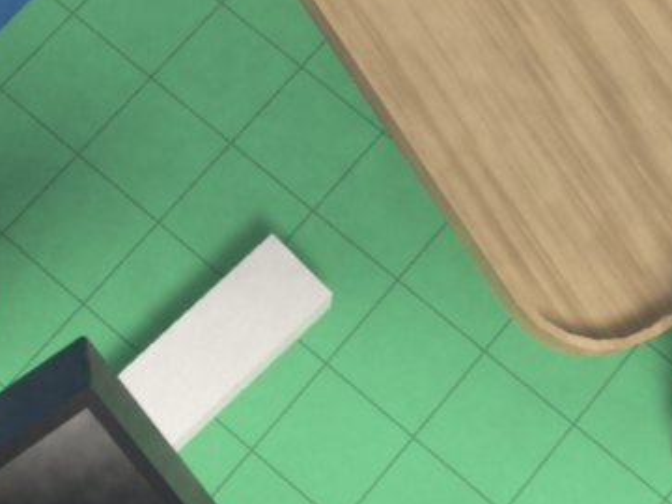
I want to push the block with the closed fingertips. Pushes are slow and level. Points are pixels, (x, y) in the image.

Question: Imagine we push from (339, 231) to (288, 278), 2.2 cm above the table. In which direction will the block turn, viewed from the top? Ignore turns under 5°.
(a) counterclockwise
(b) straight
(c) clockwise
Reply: b
